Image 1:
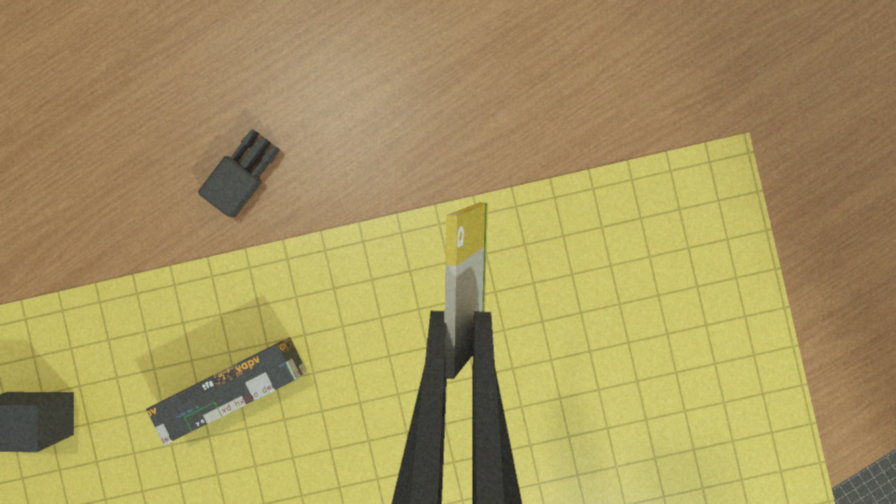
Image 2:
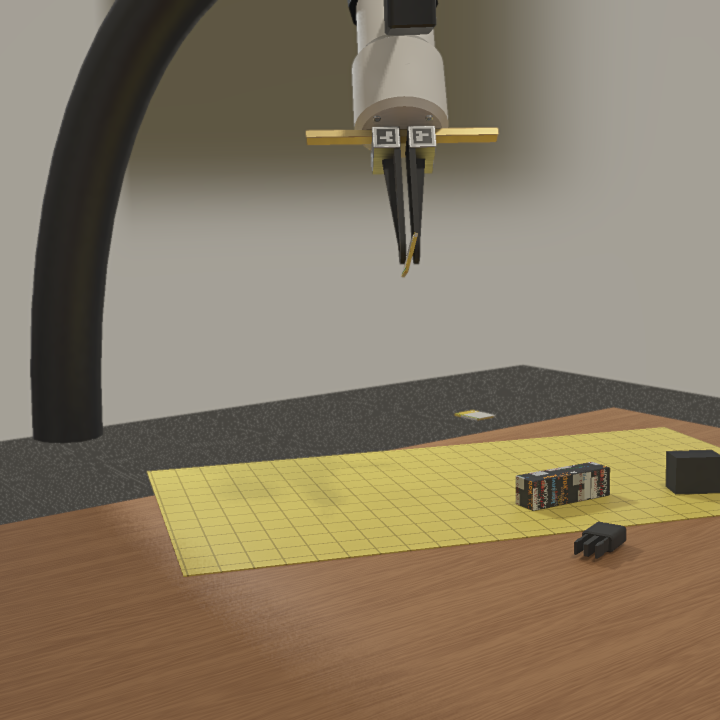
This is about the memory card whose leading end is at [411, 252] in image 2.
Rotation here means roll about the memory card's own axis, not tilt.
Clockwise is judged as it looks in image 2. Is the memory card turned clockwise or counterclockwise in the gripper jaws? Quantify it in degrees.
16° clockwise

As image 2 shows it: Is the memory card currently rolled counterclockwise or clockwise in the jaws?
Clockwise
